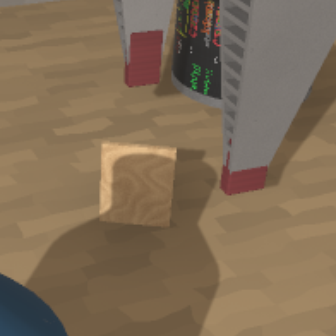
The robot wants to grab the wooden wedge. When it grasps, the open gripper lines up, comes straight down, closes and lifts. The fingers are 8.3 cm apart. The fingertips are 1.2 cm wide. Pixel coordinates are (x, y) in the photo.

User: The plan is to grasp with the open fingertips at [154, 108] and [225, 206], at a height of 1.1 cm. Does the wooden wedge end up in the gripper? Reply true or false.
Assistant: false
